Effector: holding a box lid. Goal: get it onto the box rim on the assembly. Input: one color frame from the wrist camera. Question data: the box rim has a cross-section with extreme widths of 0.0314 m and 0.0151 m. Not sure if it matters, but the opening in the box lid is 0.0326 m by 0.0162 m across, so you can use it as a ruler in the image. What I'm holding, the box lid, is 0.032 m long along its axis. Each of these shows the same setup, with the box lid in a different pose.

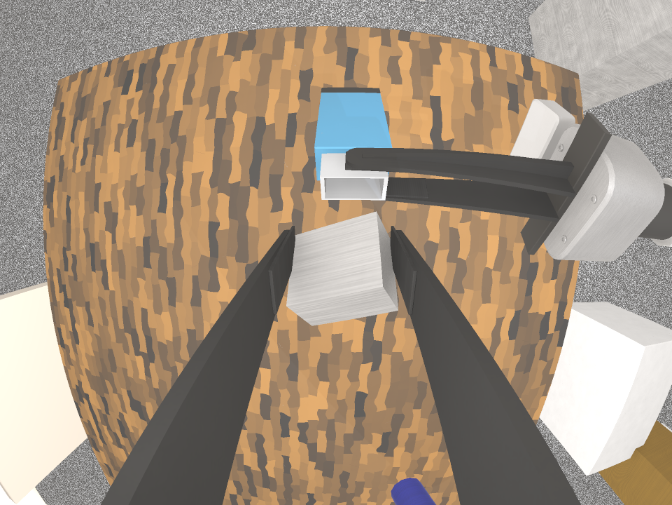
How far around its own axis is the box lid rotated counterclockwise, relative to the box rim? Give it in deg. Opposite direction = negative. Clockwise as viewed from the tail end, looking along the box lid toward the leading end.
24
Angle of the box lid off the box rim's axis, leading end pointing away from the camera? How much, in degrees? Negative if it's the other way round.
1
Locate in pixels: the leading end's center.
(343,237)
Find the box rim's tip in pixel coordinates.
(353,188)
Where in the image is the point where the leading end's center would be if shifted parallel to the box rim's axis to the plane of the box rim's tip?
(343,188)

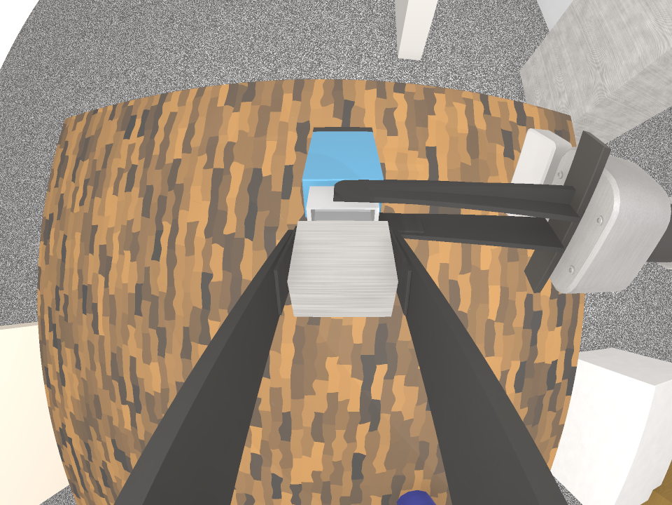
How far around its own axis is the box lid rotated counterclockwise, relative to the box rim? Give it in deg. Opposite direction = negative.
0
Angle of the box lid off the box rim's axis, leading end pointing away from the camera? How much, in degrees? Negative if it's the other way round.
0
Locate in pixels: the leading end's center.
(342,238)
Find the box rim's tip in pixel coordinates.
(342,221)
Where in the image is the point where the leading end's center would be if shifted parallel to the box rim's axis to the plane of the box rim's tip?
(342,221)

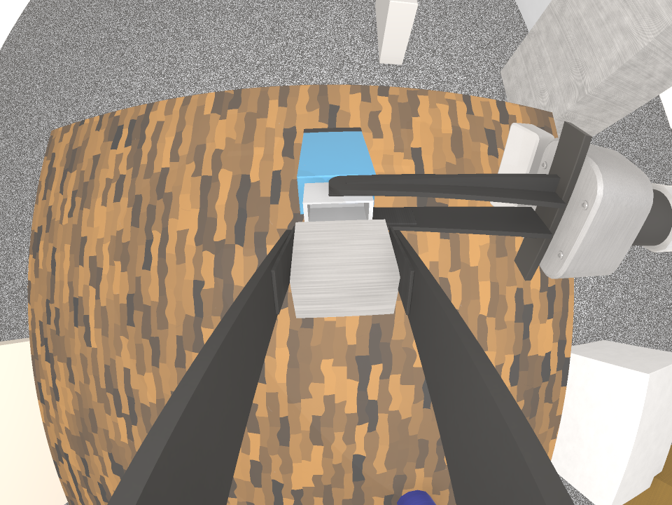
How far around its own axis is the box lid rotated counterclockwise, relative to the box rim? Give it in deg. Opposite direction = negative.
0
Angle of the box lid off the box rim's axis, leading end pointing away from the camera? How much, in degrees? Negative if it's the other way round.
0
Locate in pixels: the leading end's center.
(340,238)
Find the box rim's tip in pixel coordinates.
(338,215)
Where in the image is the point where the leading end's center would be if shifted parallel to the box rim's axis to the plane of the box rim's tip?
(338,215)
